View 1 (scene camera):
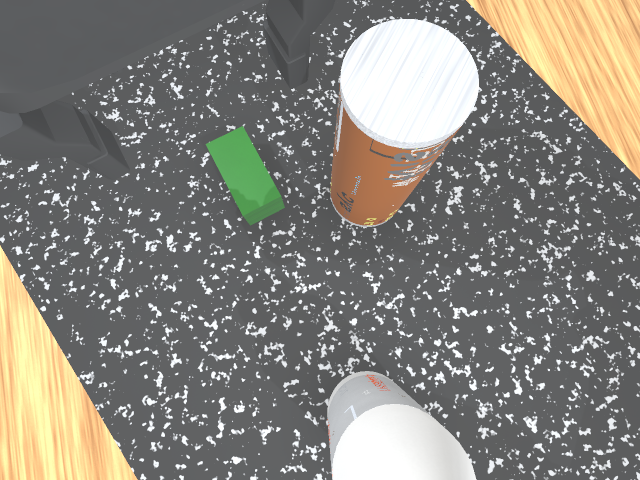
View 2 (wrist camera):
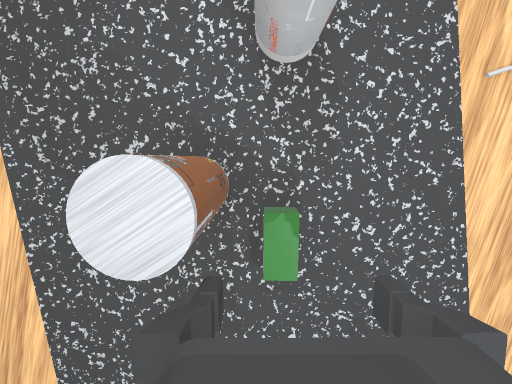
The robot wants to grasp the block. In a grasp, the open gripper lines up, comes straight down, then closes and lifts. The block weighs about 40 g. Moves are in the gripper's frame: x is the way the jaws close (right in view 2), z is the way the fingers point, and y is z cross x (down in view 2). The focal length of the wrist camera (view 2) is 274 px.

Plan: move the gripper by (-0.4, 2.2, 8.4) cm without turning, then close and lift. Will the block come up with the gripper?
Yes.
